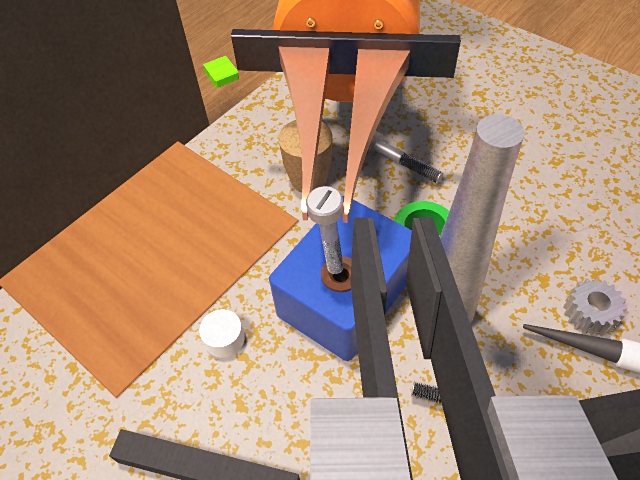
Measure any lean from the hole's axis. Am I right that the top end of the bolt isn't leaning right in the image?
Yes
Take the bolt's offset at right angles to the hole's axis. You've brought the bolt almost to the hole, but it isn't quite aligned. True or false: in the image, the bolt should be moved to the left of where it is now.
False
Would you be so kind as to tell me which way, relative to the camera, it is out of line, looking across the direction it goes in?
Away from the camera
